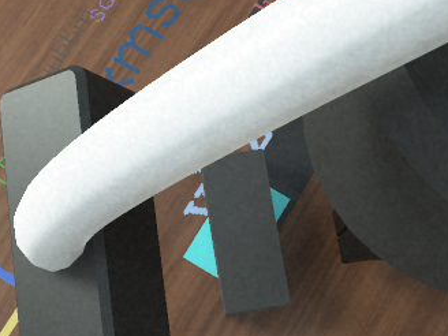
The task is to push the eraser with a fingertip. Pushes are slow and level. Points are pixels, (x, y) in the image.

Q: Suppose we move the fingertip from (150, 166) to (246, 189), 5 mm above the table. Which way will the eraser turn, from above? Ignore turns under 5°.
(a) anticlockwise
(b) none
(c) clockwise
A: c
